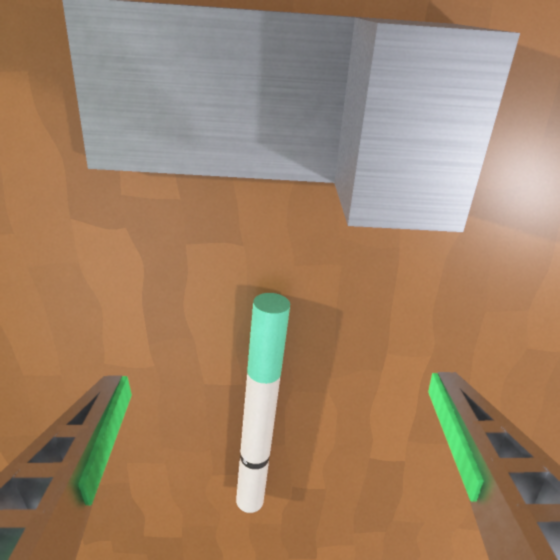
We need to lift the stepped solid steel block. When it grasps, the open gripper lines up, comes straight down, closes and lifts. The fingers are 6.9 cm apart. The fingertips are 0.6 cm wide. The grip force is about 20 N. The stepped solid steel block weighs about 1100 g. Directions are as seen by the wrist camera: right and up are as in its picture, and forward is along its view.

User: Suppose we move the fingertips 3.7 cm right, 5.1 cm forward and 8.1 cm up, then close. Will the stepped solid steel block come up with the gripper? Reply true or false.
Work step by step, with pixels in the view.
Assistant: Open fingertips: (288, 112) and (492, 110)
Their height above the table: 1.4 cm
Way in: clear.
The fingers overlap it by 3.5 cm from their tips.
Width at the pads: 3.5 cm
Once gripped, the pads press on it head-on.
Weight: about 1100 g
Center of mass: (333, 110), 2.3 cm horizontally from the middle of where it's gripped
The pads can hold that.
Answer: true

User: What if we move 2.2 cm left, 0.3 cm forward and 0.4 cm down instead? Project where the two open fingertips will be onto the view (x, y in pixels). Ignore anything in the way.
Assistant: (38, 400) and (331, 397)

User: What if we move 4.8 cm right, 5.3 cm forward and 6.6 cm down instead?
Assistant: (319, 543) and (520, 541)
